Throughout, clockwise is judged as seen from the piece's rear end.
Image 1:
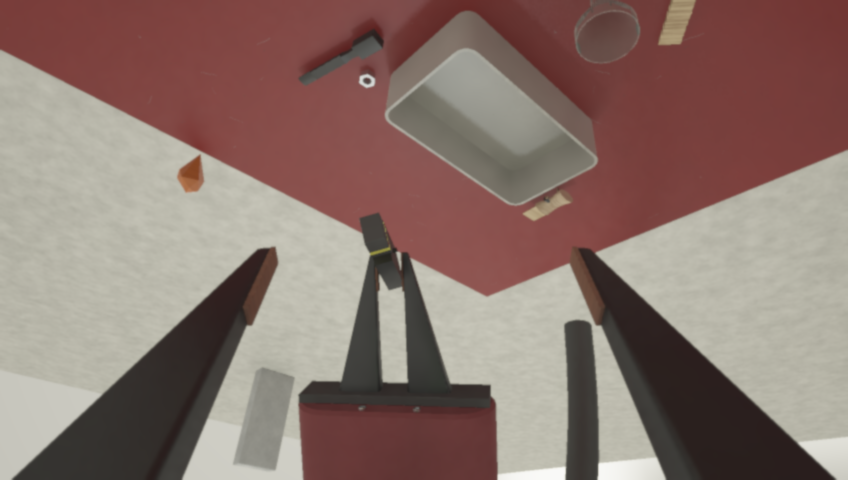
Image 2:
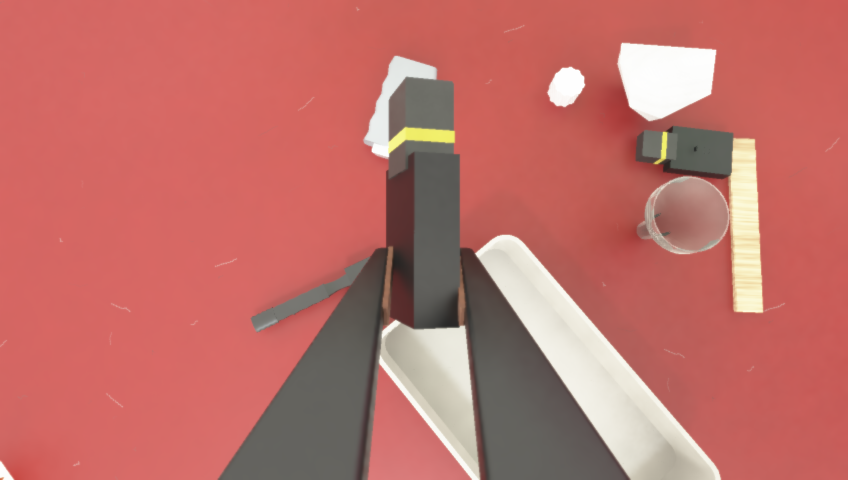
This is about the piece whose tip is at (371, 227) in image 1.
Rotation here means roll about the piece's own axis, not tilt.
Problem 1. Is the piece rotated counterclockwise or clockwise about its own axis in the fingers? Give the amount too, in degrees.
17 deg clockwise
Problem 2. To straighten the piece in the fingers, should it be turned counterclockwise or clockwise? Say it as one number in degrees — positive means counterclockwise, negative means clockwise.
17
